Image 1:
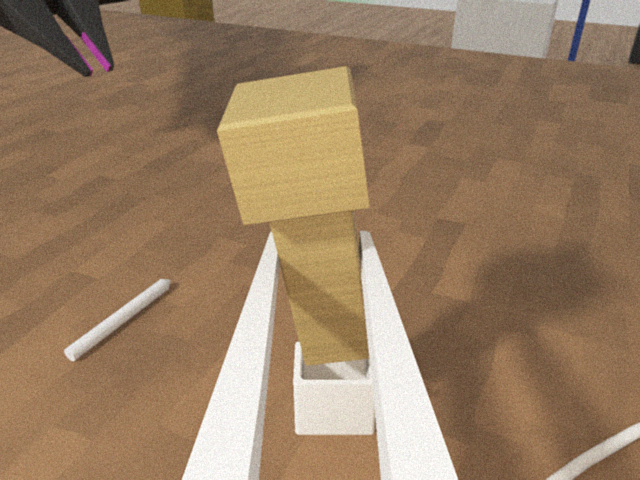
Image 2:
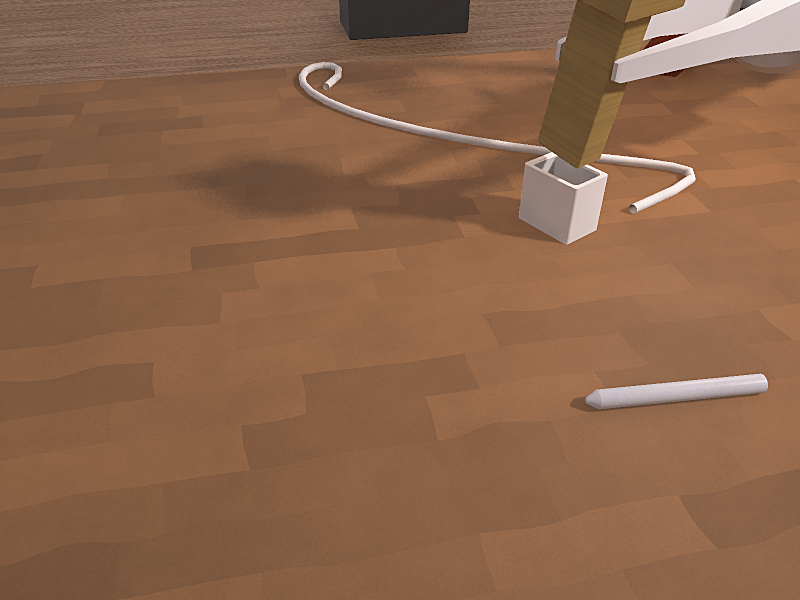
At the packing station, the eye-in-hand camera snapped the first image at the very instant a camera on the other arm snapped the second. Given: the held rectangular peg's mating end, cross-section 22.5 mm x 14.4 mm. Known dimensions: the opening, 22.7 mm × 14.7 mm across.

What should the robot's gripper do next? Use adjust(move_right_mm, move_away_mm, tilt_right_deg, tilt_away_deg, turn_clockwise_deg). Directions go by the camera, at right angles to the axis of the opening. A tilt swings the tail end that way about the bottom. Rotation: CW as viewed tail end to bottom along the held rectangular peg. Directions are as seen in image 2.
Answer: adjust(0.4, -1.1, -7, 5, 0)
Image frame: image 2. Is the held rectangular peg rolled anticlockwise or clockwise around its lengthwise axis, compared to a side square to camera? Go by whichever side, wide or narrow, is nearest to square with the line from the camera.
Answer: clockwise
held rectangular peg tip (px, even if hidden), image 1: [338, 348]
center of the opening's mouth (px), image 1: [335, 362]
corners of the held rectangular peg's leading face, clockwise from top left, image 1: [308, 338], [367, 331], [370, 358], [308, 365]
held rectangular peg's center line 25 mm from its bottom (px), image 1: [327, 290]
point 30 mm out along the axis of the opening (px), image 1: [337, 293]
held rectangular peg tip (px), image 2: [567, 151]
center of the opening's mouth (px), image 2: [565, 169]
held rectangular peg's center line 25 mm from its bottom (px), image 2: [586, 94]
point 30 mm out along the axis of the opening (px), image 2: [577, 97]
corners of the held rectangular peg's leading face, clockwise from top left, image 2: [539, 143], [559, 135], [597, 160], [576, 168]
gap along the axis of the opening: 7 mm
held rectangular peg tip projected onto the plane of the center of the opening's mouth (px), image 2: [565, 167]
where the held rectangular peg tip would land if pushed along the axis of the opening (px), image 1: [338, 363]
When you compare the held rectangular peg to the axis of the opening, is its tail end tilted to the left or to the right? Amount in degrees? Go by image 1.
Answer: left, 9°
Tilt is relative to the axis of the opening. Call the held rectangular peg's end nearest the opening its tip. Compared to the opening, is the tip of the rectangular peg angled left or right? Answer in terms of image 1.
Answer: Right.
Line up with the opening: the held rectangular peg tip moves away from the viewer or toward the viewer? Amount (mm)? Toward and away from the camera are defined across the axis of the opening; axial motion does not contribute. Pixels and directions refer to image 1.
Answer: away, 1 mm
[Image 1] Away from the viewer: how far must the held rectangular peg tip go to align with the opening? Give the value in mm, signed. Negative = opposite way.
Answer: 1
